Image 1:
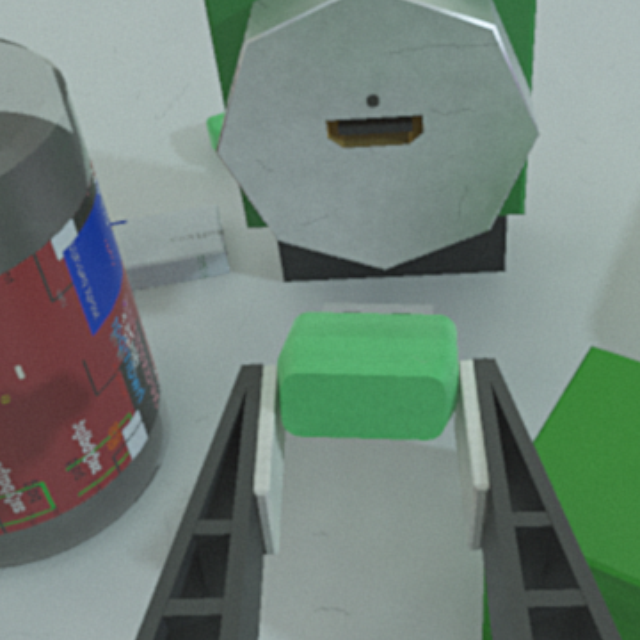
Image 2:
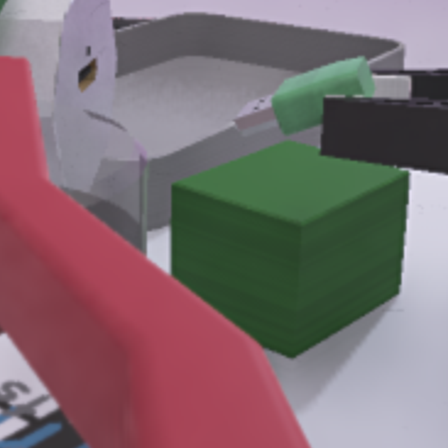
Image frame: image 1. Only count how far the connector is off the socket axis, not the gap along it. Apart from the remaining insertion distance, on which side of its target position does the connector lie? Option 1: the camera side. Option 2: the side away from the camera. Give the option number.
2

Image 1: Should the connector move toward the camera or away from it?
toward

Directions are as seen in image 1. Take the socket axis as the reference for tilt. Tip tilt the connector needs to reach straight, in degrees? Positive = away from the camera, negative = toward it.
-23°

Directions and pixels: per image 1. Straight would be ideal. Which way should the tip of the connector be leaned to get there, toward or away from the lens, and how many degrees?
Toward the lens, 23°

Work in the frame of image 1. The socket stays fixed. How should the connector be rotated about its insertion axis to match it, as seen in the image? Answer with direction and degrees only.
counterclockwise 3 degrees

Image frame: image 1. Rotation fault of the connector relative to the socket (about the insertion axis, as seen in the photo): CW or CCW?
CW

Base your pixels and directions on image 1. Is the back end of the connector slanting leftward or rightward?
It slants leftward.

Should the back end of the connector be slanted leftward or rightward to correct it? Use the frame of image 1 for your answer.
It should be slanted rightward.

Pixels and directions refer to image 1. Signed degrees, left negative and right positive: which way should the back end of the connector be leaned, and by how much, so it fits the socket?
+3°
